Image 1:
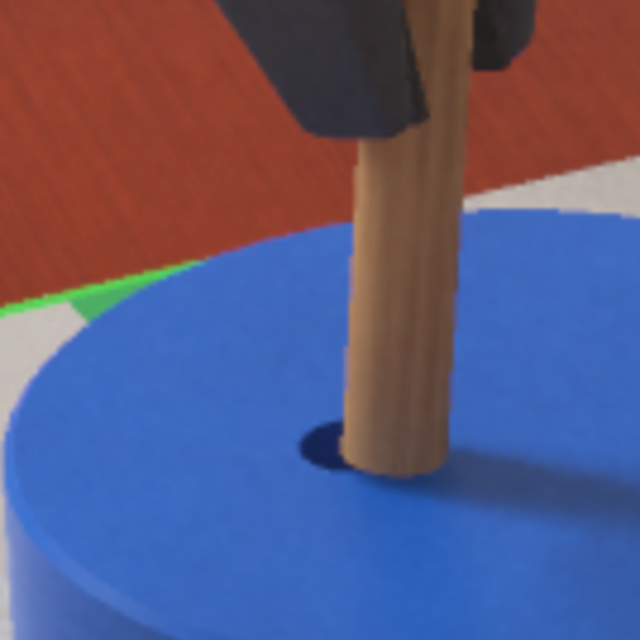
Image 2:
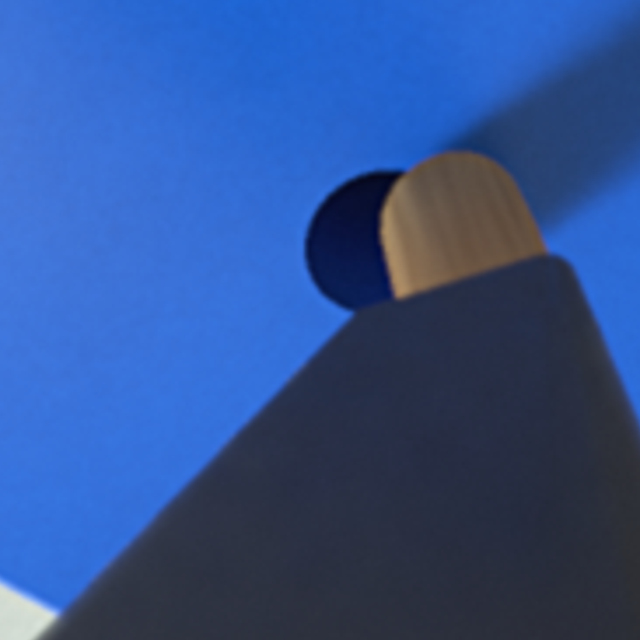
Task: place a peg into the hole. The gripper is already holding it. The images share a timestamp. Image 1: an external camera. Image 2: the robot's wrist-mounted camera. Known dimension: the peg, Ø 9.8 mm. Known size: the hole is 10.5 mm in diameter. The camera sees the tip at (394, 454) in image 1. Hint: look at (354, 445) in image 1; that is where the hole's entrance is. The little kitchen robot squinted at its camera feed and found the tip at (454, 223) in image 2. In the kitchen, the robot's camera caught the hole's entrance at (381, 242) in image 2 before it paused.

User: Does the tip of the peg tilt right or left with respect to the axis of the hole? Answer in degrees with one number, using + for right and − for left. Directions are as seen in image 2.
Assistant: 0

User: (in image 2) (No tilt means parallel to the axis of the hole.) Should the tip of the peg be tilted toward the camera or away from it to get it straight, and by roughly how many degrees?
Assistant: Toward the camera, 7°

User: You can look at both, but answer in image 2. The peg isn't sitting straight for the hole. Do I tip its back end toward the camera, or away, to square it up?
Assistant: Away

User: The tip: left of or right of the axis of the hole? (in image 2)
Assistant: Right

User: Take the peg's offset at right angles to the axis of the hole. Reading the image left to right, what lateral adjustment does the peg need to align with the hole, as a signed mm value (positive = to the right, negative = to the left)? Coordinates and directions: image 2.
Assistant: -5.0 mm
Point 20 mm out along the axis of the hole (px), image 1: (348, 256)
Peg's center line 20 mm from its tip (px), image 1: (405, 256)
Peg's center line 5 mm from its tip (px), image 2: (464, 251)
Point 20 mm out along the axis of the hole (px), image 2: (427, 417)
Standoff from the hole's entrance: 0.8 mm
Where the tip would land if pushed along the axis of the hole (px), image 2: (452, 218)
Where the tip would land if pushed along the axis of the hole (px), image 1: (394, 461)

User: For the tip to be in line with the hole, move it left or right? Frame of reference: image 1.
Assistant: Left

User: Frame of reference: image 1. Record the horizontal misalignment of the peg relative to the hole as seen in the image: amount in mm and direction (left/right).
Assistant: 3.7 mm right
